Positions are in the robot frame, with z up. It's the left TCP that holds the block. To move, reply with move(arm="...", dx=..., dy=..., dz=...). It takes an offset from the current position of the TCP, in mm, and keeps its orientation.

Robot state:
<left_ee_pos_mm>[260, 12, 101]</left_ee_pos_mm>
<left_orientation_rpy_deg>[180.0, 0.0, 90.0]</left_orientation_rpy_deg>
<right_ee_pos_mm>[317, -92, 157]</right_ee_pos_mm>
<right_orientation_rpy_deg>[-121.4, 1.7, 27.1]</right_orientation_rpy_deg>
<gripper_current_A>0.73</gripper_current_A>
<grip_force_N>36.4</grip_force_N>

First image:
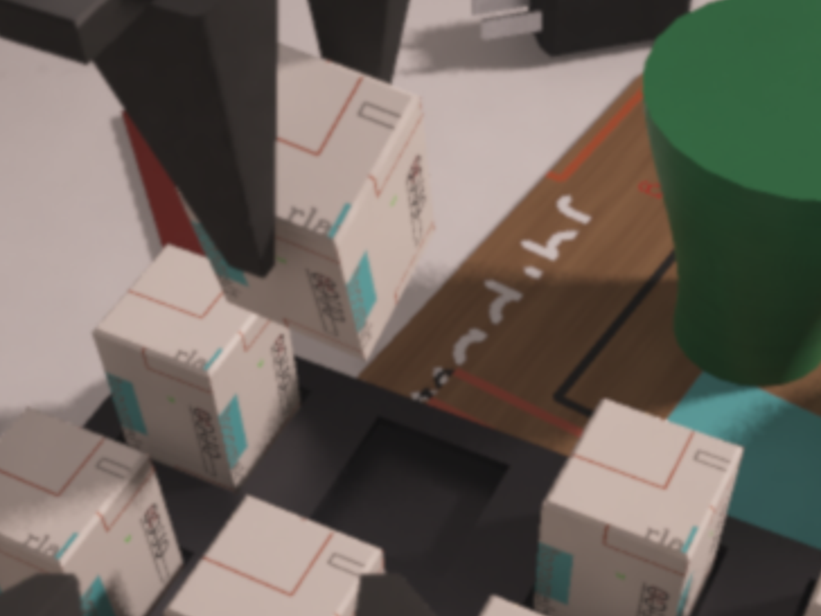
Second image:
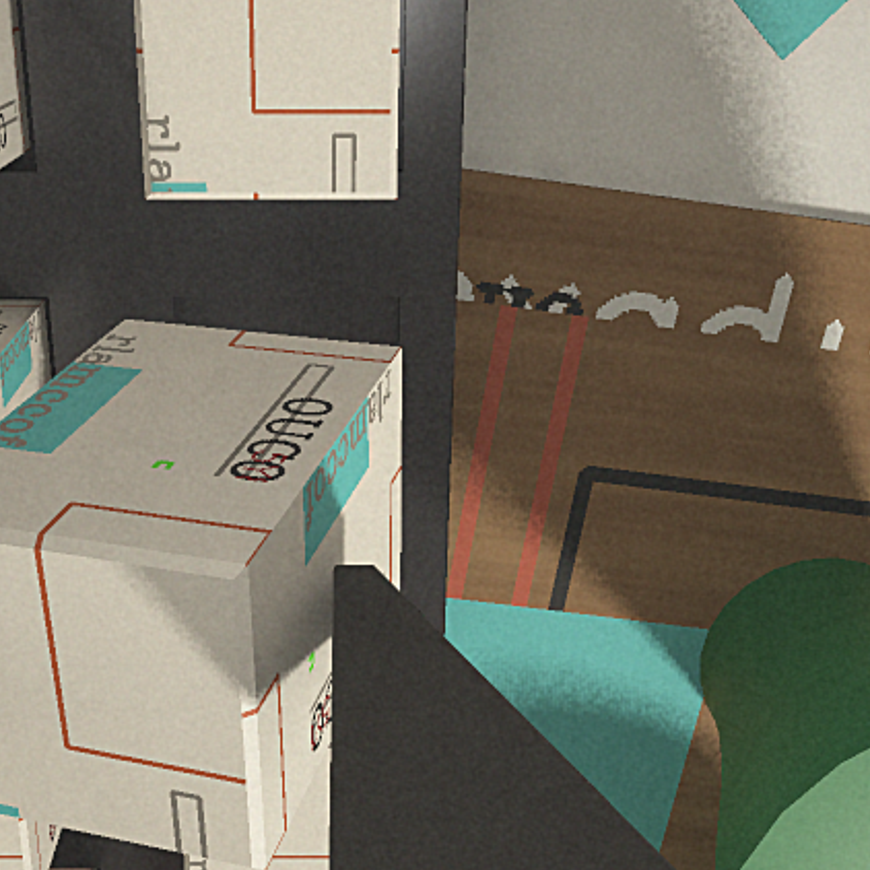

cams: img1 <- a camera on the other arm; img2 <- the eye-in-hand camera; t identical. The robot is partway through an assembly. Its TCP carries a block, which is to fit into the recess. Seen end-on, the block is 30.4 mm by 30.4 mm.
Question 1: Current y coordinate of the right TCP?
-92

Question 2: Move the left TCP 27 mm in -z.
move(arm="left", dx=0, dy=0, dz=-27)

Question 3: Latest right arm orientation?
[-121.4, 1.7, 27.1]
